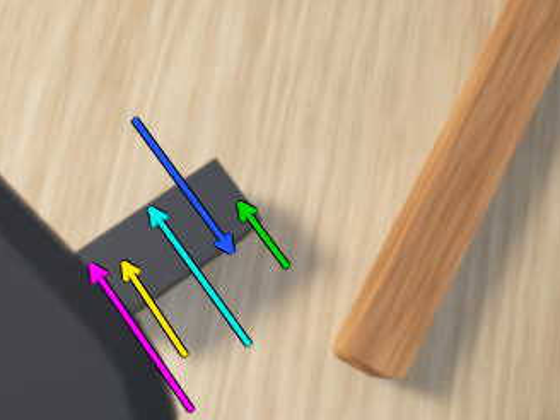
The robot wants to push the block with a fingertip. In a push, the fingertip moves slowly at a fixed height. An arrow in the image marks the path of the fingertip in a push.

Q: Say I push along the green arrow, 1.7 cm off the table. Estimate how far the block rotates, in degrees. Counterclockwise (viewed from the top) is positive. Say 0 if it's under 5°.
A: 26
